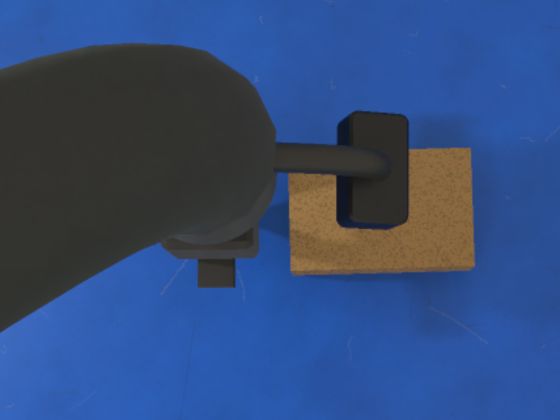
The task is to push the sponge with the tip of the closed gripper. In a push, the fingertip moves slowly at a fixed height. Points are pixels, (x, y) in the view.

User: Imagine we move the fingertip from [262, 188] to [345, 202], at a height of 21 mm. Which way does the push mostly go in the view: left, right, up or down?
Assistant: right

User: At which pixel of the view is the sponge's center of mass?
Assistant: [380, 212]

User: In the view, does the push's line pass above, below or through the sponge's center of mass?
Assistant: Through it

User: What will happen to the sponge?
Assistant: It slides along with almost no turn.
